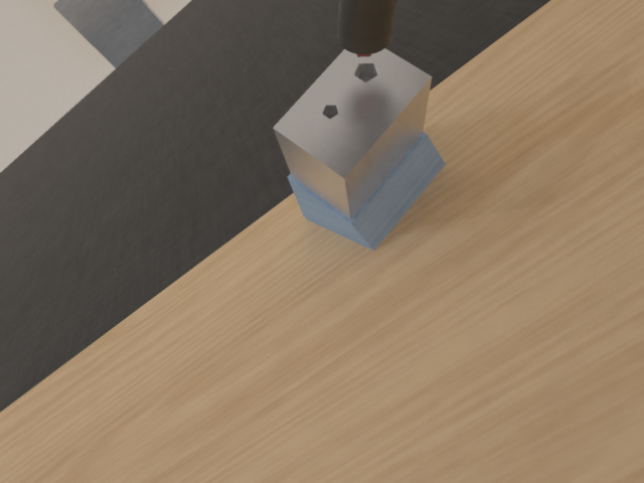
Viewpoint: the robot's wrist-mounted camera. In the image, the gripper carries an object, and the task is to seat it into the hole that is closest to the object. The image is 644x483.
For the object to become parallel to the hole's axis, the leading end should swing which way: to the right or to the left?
Right
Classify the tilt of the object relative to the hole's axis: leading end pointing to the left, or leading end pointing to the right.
Left
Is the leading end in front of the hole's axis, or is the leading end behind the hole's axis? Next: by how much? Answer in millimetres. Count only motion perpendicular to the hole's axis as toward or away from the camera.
1.3 mm in front
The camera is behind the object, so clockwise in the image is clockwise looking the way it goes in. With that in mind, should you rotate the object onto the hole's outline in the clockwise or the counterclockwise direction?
Rotate it in the counterclockwise direction.
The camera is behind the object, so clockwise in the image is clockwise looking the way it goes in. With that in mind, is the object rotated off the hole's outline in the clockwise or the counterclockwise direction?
It's rotated off in the clockwise direction.
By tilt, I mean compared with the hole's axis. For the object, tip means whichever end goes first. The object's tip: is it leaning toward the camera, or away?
toward
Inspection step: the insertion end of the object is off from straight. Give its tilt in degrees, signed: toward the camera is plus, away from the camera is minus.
7°
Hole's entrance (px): (366,71)
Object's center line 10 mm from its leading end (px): (366,18)
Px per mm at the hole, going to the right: 3.6
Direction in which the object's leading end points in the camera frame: [0.00, 0.41, 0.91]
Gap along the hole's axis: 10.7 mm
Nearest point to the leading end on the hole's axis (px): (365,45)
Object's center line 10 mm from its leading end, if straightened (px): (362,22)
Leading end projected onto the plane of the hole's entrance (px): (364,75)
